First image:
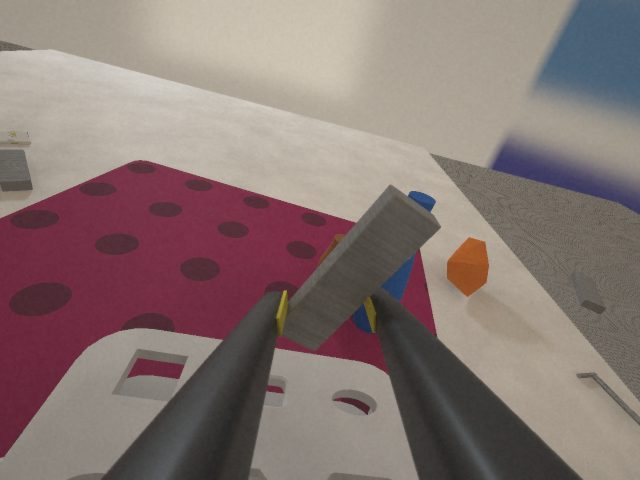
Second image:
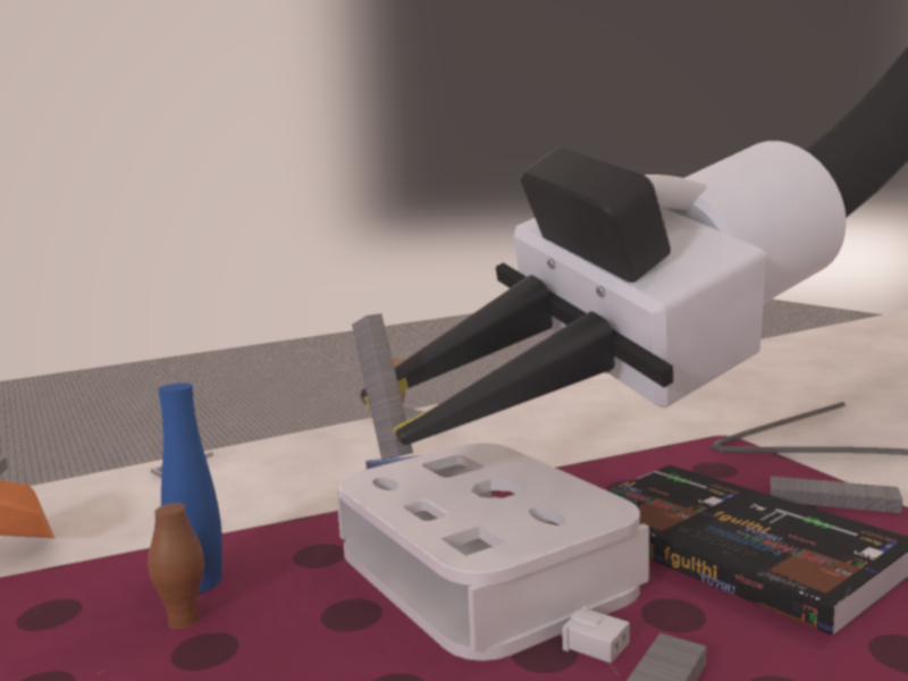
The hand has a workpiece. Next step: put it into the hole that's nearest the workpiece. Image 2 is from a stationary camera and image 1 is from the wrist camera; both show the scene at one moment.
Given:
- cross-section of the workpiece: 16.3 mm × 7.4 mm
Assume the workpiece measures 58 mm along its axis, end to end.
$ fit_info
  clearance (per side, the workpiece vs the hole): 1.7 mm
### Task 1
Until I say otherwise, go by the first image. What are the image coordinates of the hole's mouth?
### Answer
x=257, y=388
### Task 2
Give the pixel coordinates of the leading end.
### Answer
x=295, y=333
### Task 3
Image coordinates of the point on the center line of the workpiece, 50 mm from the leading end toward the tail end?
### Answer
x=395, y=226
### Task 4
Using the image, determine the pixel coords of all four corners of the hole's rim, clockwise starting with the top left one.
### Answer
x=232, y=371, x=286, y=378, x=284, y=406, x=225, y=398
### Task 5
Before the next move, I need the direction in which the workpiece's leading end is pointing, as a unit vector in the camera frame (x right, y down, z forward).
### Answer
[-0.58, 0.70, 0.42]
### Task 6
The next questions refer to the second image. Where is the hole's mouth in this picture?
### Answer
x=425, y=509
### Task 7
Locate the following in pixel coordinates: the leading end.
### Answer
x=397, y=456
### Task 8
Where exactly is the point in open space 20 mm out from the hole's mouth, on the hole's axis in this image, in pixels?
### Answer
x=422, y=463
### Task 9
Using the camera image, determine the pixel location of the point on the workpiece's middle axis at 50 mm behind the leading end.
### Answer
x=370, y=337
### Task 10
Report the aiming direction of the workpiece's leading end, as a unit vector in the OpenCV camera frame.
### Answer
[0.23, 0.97, -0.12]
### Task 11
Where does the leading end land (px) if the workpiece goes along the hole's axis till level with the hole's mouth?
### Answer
x=400, y=507
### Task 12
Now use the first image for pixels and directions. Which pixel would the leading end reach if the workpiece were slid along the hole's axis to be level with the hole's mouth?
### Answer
x=283, y=374
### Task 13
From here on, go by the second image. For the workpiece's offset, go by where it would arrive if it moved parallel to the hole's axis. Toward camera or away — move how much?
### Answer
4.1 mm toward the camera.
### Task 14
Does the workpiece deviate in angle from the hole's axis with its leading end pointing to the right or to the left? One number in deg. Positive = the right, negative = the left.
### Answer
9
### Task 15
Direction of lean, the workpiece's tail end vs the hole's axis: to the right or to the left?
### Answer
Left
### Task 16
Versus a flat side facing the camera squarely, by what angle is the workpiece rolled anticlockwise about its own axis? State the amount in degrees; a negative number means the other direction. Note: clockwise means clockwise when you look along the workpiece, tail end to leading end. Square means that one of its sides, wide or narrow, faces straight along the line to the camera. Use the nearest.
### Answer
25
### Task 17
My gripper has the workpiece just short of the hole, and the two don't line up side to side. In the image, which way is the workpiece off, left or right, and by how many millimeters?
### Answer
Left, 10.0 mm
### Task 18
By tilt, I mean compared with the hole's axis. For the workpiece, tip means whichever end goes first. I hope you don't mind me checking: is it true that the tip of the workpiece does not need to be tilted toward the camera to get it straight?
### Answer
Yes
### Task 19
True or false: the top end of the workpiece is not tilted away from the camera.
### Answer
False
